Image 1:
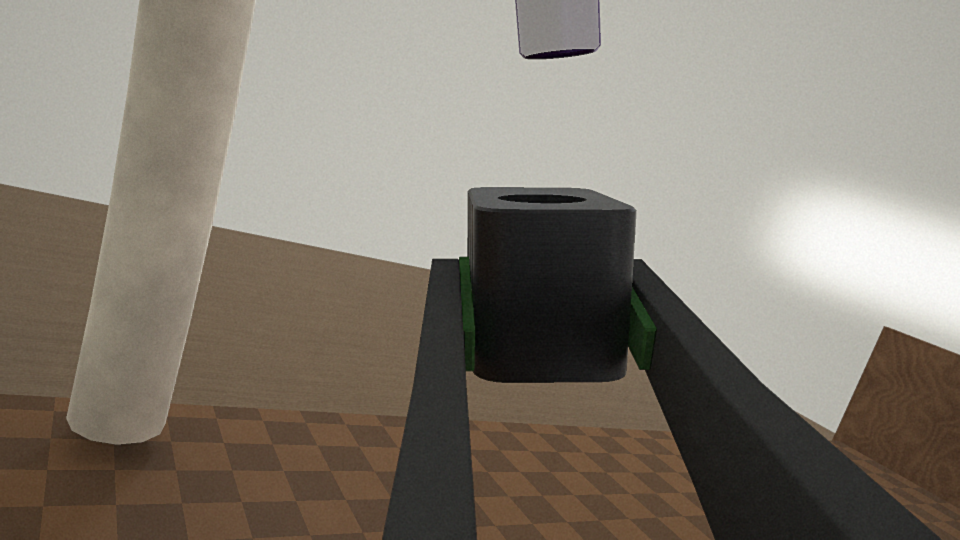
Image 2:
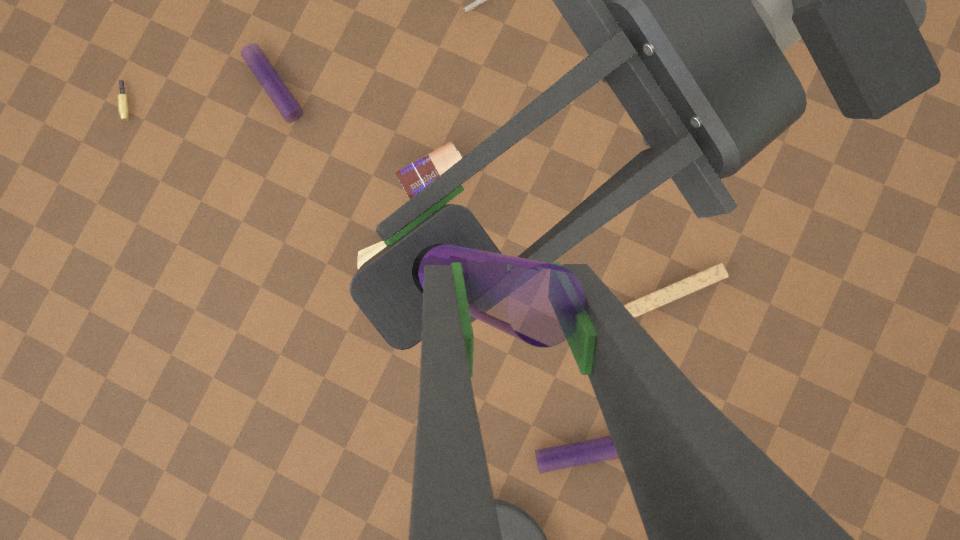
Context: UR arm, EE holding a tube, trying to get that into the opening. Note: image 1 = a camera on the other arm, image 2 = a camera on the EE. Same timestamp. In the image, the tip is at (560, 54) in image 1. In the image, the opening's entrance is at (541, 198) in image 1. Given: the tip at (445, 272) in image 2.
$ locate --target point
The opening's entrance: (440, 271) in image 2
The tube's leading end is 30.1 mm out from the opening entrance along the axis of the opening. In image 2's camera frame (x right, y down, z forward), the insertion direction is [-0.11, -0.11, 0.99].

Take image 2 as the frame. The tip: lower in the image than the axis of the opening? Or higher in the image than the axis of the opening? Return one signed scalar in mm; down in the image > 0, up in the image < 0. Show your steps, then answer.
Tip at (445, 272), opening at (440, 271)
Gap along the axis ≈ 30.1 mm
Pushed straight in, it lands at (440, 262)
Its miss has a component of 8.9 px up in the image
Scale that way ≈ 2.88 px/mm
Offset = 8.9 / 2.88 = 3.1 mm
So: -3.1

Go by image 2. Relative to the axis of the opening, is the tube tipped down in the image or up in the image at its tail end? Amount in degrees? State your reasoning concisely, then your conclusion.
Tip at (445, 272)
50 mm back along its center line: (507, 292)
If it were straight, that would be at (457, 296)
The difference has a component of 2.2 px up in the image
At about 4.38 px/mm, that's 2.2 / 4.38 = 0.5 mm
Its tail end leans asin(0.5 / 50) = 1° that way, so its tip points down in the image
So: up, 1 degree

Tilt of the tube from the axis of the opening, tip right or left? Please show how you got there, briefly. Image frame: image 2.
Tip at (445, 272)
50 mm back along its center line: (507, 292)
If it were straight, that would be at (457, 296)
The difference has a component of 50.8 px right
At about 4.4 px/mm, that's 50.8 / 4.4 = 11.5 mm
Its tail end leans asin(11.5 / 50) = 13° that way, so its tip points left
So: left

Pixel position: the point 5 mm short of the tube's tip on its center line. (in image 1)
(558, 28)

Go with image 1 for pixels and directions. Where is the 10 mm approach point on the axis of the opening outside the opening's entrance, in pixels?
(543, 152)

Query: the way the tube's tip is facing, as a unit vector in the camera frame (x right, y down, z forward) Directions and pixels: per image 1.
[0.11, 0.91, 0.40]

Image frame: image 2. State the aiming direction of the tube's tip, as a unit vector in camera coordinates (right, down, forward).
[-0.34, -0.09, 0.94]

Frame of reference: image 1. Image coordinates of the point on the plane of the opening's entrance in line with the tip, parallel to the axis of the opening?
(554, 199)

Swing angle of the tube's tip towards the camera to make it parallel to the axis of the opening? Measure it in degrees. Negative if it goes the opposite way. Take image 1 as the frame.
+12
